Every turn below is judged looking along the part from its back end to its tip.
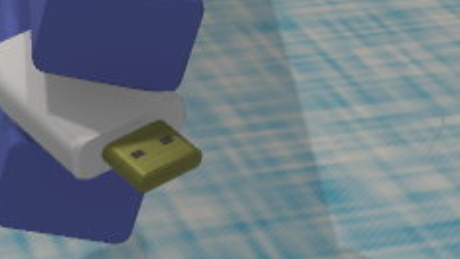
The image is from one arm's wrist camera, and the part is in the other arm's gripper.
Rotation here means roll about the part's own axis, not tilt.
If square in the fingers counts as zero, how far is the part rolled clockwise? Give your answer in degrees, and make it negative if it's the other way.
17
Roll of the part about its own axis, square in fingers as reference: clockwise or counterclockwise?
Clockwise
